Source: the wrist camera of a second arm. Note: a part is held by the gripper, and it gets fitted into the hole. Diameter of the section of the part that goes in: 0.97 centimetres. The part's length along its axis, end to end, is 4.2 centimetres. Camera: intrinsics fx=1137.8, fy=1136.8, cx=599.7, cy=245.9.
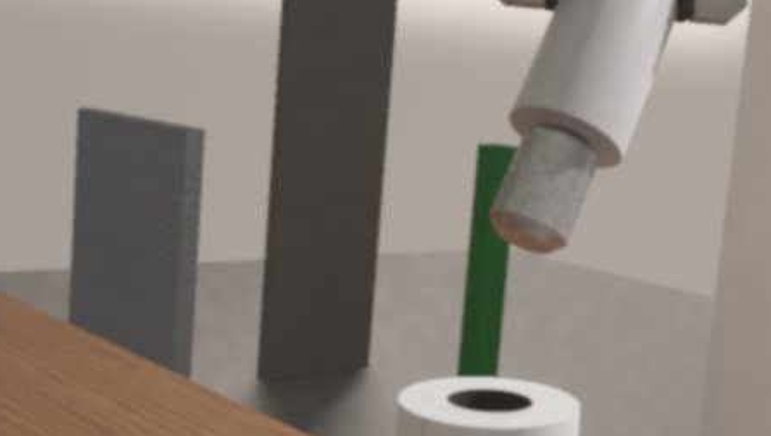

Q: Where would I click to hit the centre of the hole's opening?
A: [490, 400]
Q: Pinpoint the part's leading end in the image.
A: [523, 241]
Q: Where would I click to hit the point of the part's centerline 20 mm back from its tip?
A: [582, 96]
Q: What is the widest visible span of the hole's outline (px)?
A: 87
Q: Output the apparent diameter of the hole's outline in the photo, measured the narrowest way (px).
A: 24
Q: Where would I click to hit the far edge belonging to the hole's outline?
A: [491, 389]
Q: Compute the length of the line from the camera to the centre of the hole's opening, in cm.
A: 13.3 cm
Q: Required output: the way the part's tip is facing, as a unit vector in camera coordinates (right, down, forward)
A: [-0.34, 0.89, -0.30]
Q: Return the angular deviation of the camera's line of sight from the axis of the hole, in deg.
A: 74
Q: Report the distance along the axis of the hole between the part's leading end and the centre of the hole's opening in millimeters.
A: 18.2 mm
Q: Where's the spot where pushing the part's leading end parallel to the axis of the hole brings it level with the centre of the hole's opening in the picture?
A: [513, 392]
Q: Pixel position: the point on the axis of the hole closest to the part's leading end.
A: [500, 244]
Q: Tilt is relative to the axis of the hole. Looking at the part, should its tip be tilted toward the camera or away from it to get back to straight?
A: away
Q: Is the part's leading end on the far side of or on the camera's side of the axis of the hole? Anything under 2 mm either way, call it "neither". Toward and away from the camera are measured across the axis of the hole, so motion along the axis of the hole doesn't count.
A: far side
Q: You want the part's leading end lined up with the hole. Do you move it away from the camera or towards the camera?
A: towards
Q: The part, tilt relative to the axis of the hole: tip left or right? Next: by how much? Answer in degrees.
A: 17° left
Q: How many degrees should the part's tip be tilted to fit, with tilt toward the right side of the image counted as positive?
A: 17°
